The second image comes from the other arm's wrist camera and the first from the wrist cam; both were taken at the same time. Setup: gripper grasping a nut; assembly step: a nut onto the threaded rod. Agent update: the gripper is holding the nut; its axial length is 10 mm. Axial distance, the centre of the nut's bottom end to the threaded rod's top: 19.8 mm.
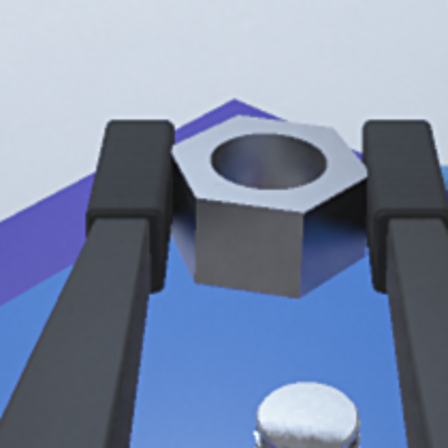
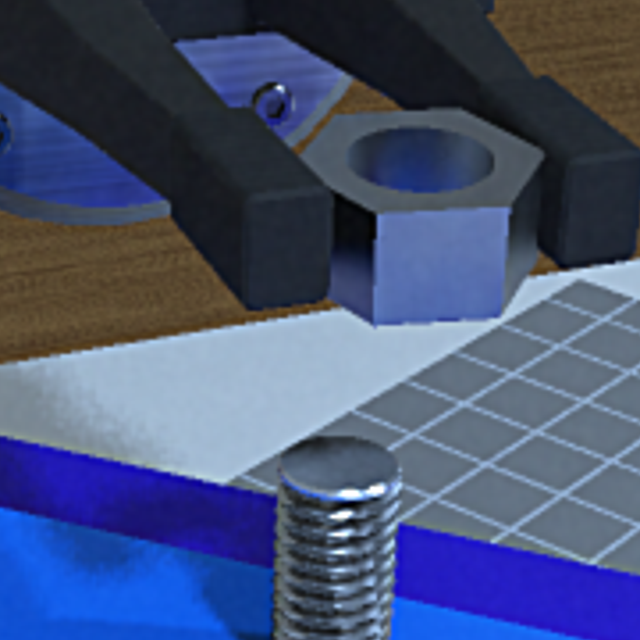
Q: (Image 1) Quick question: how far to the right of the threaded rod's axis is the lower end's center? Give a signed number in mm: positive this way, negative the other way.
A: -4.8
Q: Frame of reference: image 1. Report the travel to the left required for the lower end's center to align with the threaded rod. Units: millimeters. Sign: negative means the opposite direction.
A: -4.8
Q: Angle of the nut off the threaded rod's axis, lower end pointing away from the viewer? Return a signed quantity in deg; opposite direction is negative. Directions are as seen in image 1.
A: -2
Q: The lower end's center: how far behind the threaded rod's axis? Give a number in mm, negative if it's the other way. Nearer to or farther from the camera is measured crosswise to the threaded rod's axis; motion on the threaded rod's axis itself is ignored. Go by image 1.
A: +3.3
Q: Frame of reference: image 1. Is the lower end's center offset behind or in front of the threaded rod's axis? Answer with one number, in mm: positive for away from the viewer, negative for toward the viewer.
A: +3.3
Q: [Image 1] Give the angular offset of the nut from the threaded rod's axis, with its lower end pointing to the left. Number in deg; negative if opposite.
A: +2
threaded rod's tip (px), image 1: (307, 415)
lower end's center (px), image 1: (265, 244)
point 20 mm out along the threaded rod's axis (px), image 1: (309, 260)
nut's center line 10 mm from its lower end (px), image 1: (268, 162)
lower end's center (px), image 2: (414, 270)
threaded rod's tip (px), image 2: (339, 463)
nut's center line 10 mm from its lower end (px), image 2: (419, 161)
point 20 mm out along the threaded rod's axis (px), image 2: (349, 258)
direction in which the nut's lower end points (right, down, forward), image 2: [-0.03, 0.75, 0.67]
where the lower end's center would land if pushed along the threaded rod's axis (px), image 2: (400, 472)
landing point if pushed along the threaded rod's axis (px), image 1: (265, 394)
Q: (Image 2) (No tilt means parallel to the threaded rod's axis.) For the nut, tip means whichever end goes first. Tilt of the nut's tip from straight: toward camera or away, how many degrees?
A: Away, 3°
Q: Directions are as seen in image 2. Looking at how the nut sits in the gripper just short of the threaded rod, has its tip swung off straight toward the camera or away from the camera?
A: Its tip has swung 3° away from the camera.
